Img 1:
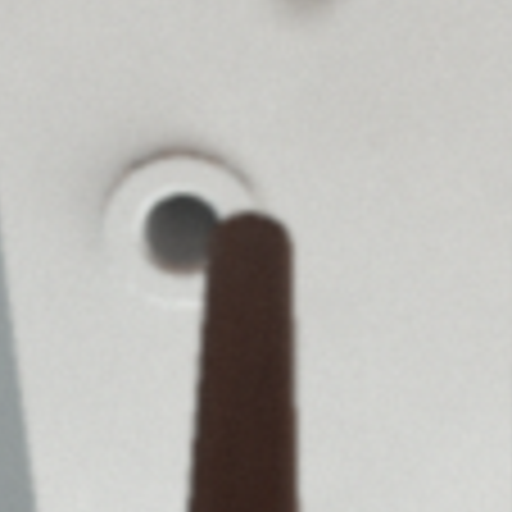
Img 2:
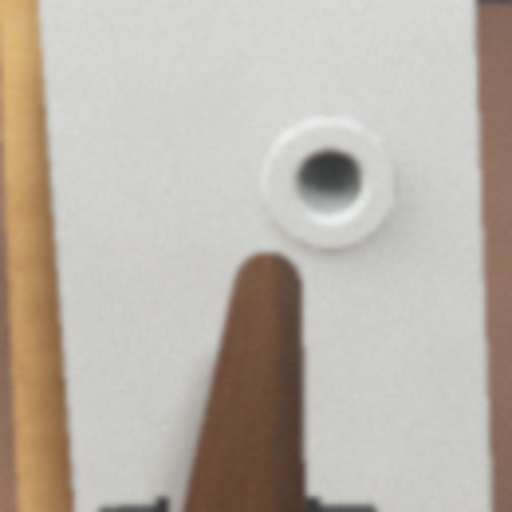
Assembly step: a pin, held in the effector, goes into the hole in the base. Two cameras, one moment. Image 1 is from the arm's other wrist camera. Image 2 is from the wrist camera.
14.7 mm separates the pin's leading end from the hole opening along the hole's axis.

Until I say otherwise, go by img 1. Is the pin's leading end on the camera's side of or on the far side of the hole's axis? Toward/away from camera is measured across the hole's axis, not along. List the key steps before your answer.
Img 1: tip at [250, 242], hole at [182, 232]
Img 2: tip at [267, 285], hole at [329, 186]
Let g be the gap along the axis, d the offset away from img 1's camera, and s the offset to the right in img 1
s ≈ 6.1 mm
In img 1 it looks -0.2 mm out along the axis: 0.38 g + 0.92 d - 0.06 s = -0.2
In img 2 it looks 9.3 mm out along the axis: 0.35 g - 0.91 d - 0.21 s = 9.3
Solving: g = 14.8 mm, d = -5.9 mm
So: Camera's side
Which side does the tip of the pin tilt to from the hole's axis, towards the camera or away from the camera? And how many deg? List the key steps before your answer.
If it were straight, the pin would be seen about 23° from end-on
It's seen about 33° from end-on
Its tail end leans 33 - 23 = 10° away from the camera, so its tip points towards the camera
So: Towards, 10°
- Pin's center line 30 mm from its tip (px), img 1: [243, 504]
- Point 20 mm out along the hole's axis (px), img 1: [165, 326]
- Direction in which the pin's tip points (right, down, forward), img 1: [-0.01, -0.51, 0.86]
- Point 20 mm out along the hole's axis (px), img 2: [336, 260]
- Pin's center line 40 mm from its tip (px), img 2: [252, 437]
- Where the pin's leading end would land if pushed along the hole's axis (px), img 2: [270, 228]
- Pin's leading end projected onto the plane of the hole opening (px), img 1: [253, 181]
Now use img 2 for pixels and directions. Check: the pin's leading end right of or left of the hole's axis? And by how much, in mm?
Left, 6.9 mm
